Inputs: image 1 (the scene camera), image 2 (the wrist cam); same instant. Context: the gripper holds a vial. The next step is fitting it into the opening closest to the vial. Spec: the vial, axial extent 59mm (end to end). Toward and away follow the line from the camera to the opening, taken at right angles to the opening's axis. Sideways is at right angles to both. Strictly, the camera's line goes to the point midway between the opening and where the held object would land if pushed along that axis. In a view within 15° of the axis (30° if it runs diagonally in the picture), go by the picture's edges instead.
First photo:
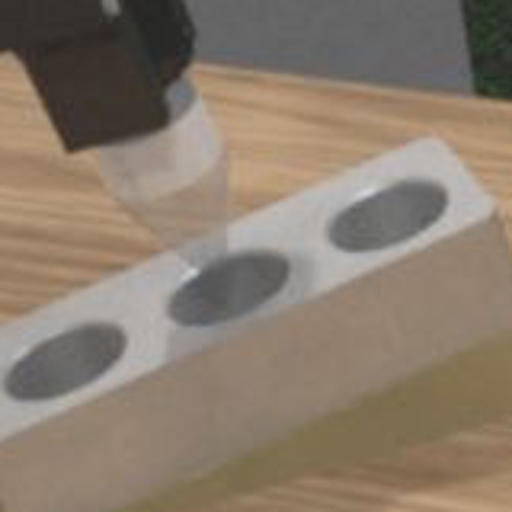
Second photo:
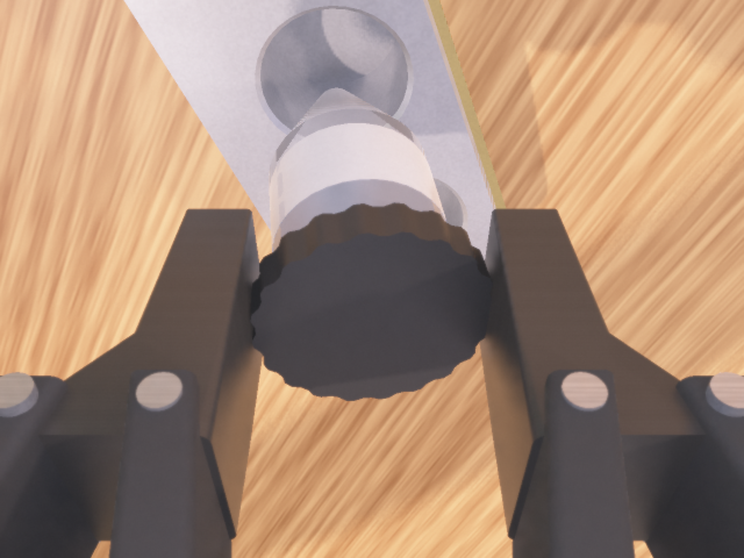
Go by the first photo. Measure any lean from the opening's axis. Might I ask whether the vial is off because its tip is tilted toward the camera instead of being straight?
No

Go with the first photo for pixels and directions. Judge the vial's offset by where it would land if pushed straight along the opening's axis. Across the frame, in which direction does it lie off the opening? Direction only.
left

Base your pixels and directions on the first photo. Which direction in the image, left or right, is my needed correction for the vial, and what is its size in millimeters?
Right, 0.8 mm

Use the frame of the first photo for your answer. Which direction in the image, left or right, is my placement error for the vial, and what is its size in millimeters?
Left, 0.8 mm
